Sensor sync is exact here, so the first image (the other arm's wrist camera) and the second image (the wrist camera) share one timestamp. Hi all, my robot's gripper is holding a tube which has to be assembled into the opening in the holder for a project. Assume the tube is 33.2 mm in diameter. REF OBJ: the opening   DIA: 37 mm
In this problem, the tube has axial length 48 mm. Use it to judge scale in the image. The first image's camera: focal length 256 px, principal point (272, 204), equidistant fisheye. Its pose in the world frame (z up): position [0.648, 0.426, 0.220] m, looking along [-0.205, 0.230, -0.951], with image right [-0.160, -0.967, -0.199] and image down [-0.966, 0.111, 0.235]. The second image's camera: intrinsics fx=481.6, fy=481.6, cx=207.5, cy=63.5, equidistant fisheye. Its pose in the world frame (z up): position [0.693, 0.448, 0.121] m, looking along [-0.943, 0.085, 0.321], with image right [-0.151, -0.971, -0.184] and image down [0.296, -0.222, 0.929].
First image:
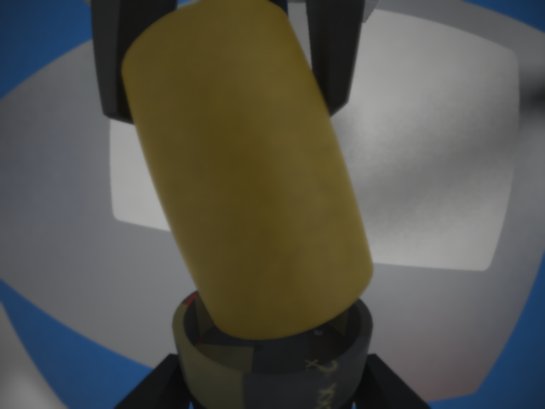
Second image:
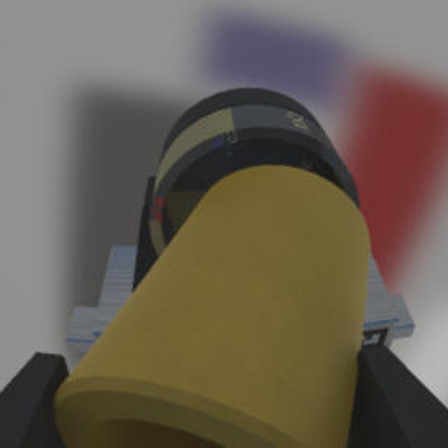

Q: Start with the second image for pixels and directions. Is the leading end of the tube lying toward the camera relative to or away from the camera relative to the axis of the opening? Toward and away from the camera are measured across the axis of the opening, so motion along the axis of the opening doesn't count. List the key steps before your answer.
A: The second image: leading end at (278, 246), opening at (256, 225)
The first image: leading end at (289, 282), opening at (272, 312)
Let g be the gap along the axis, d the offset away from the second image's camera, and s the offset to the right in the second image
s ≈ 3.3 mm
In the second image it looks 4.6 mm out along the axis: 0.55 g + 0.83 d - 0.03 s = 4.6
In the first image it looks 5.8 mm out along the axis: 0.84 g - 0.52 d + 0.11 s = 5.8
Solving: g = 7.1 mm, d = 1.0 mm
Answer: away
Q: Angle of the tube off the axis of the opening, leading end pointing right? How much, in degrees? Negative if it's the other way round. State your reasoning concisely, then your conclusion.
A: Leading end at (278, 246)
30 mm back along its center line: (231, 366)
If it were straight, that would be at (308, 370)
The difference has a component of 74.6 px left
At about 7.6 px/mm, that's 74.6 / 7.6 = 9.8 mm
Its back end leans asin(9.8 / 30) = 19° that way, so its leading end points right
Answer: 19
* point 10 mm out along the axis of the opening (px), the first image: (272, 268)
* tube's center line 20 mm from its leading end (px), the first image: (254, 186)
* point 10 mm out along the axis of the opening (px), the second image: (262, 255)
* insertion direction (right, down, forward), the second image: [-0.01, -0.23, 0.97]
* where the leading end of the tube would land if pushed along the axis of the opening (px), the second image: (274, 225)
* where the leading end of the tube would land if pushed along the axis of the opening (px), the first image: (288, 312)
